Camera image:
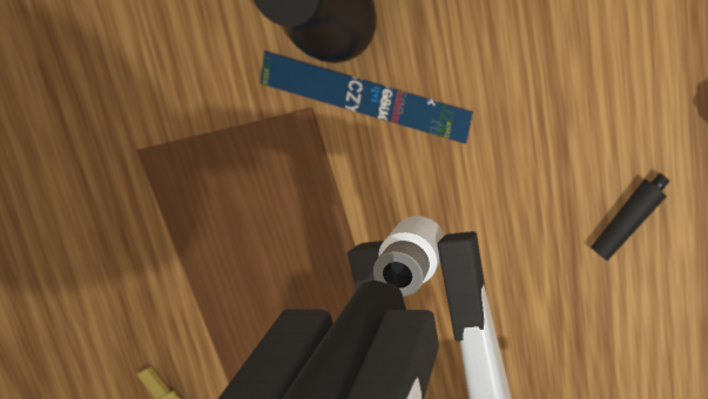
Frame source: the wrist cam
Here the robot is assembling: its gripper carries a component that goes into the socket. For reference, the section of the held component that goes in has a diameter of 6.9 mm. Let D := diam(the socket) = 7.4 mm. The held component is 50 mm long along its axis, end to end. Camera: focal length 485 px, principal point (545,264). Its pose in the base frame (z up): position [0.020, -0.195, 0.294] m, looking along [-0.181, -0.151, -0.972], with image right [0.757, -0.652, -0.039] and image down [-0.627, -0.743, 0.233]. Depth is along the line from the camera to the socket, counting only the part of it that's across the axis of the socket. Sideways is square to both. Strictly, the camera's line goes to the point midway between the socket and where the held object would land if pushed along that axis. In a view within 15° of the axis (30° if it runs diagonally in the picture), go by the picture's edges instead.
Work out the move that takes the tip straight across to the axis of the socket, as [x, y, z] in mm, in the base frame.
[1.0, 1.0, 0.3]

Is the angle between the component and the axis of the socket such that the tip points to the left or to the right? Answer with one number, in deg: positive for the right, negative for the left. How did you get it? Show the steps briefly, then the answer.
Tip at (388,295)
30 mm back along its center line: (339,374)
If it were straight, that would be at (337,376)
The difference has a component of 1.4 px to the right
At about 5.77 px/mm, that's 1.4 / 5.77 = 0.2 mm
Its tail end leans asin(0.2 / 30) = 0° that way
Answer: 0

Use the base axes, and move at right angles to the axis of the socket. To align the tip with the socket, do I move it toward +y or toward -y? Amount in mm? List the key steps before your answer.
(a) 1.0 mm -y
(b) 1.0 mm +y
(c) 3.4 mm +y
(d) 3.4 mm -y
Move to the right ≈ -0.8 mm, along [0.25, -0.96, -0.14]
Move away from the viewer ≈ -1.2 mm, along [-0.96, -0.23, -0.15]
y: -0.8 × -0.96 + -1.2 × -0.23 = 1.0 mm
Answer: b

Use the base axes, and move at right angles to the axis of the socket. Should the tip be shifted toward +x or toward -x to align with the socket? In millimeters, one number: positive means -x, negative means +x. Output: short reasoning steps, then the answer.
Move to the right ≈ -0.8 mm, along [0.25, -0.96, -0.14]
Move away from the viewer ≈ -1.2 mm, along [-0.96, -0.23, -0.15]
x: -0.8 × 0.25 + -1.2 × -0.96 = 1.0 mm
Answer: -1.0

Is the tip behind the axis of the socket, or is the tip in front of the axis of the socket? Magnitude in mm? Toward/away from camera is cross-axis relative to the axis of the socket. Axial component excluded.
1.2 mm behind

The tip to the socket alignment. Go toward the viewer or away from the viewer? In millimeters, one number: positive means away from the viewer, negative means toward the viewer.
-1.2

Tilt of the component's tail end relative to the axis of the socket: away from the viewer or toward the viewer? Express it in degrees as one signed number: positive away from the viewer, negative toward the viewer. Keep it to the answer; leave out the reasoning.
-1

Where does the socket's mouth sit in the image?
(397,275)

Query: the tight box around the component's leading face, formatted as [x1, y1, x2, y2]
[373, 282, 403, 308]

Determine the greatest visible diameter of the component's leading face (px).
30

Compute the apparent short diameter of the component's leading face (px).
25

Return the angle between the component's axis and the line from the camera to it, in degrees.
33

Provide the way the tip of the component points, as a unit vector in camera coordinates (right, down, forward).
[0.00, -0.41, 0.91]

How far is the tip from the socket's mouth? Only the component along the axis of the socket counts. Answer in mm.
7.8 mm

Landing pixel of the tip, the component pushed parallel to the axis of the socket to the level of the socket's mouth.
(398,280)
